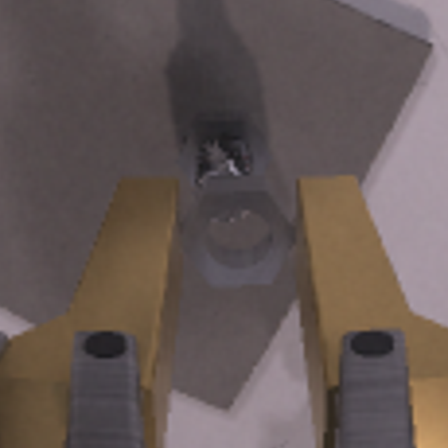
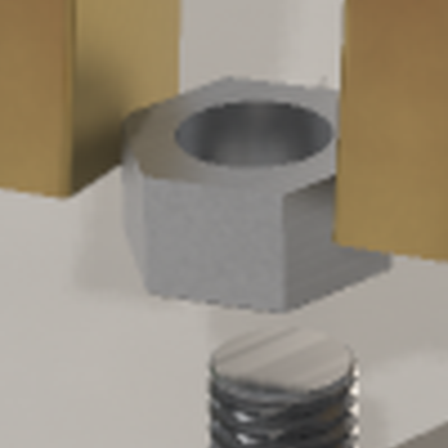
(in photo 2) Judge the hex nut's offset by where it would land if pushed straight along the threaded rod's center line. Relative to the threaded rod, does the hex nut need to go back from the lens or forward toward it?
Forward toward the lens, 3.1 mm.

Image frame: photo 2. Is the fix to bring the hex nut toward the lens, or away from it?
Toward the lens, 3.1 mm.

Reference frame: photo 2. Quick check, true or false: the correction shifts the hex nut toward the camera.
True

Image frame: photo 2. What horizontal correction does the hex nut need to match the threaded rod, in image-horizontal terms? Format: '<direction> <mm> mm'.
right 1.5 mm

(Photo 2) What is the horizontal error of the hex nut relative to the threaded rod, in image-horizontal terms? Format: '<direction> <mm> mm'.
left 1.5 mm

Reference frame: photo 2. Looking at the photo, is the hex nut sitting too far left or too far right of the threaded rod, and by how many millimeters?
Too far left, 1.5 mm
